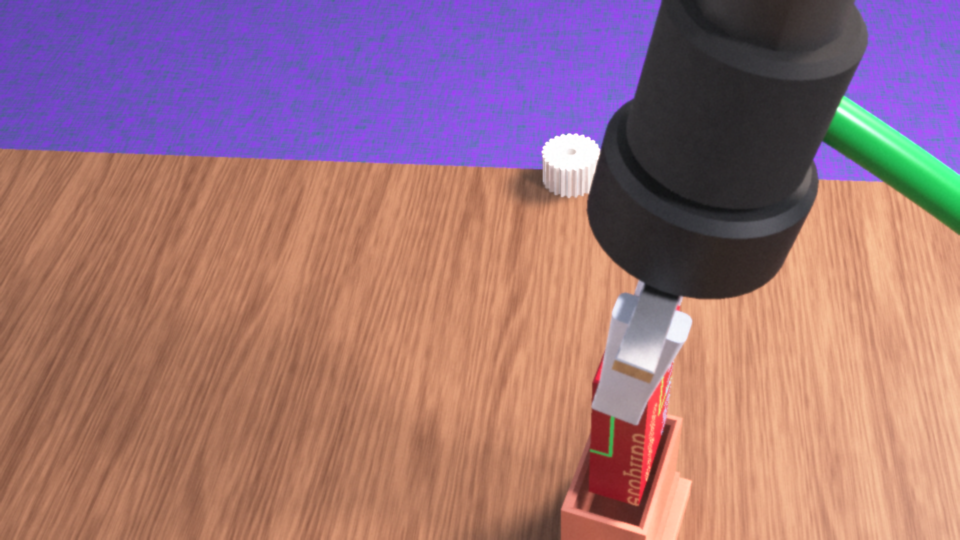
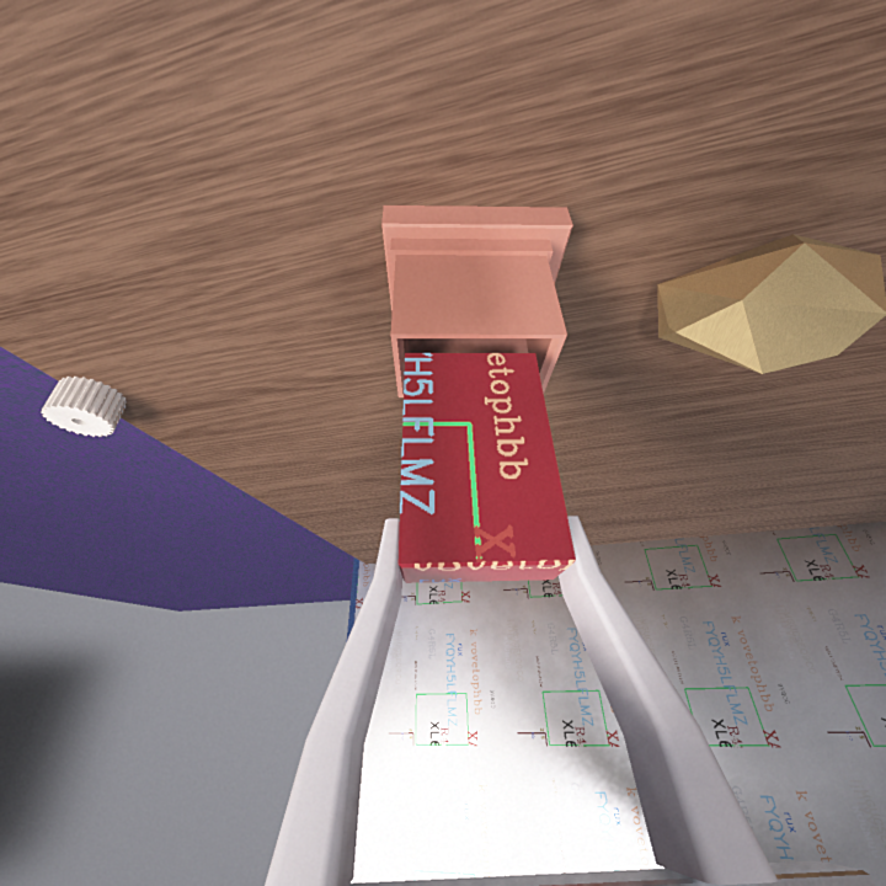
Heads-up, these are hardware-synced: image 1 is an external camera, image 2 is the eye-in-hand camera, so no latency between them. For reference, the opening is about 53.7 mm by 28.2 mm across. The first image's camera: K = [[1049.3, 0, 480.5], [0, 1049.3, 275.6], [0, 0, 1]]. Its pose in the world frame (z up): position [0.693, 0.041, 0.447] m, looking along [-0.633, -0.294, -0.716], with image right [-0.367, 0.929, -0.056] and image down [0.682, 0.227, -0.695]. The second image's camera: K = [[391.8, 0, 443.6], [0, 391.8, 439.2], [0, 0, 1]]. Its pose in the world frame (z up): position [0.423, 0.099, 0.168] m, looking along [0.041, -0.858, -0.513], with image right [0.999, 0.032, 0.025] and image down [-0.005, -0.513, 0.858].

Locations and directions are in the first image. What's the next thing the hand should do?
It's lined up and straight, so guide it straight in.
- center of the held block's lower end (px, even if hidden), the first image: [628, 455]
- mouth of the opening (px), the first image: [623, 462]
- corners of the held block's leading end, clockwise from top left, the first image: [621, 409], [663, 420], [636, 505], [591, 491]
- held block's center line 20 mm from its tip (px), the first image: [630, 427]
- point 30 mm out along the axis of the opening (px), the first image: [626, 420]
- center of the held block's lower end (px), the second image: [468, 371]
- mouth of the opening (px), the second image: [474, 369]
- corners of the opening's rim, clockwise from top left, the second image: [402, 342], [553, 342], [535, 391], [407, 391]
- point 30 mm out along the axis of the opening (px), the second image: [480, 435]
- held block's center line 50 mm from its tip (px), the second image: [477, 492]
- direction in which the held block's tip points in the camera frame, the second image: [-0.03, -0.86, 0.51]
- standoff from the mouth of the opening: 2.1 mm
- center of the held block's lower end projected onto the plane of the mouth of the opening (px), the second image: [467, 366]
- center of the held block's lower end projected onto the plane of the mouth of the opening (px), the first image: [628, 458]
